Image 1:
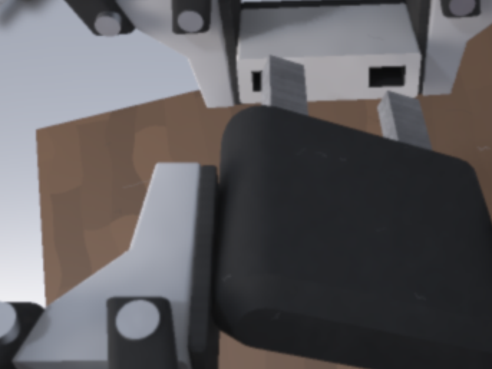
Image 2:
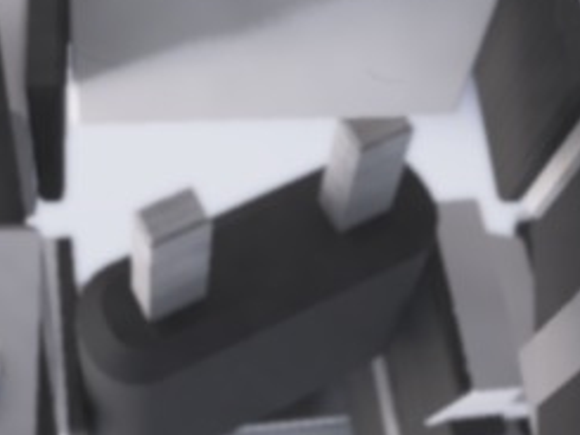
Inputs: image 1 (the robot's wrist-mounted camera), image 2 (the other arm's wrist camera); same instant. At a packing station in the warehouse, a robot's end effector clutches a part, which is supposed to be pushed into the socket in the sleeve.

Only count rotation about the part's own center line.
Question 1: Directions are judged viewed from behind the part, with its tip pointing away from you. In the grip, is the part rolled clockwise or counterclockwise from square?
clockwise
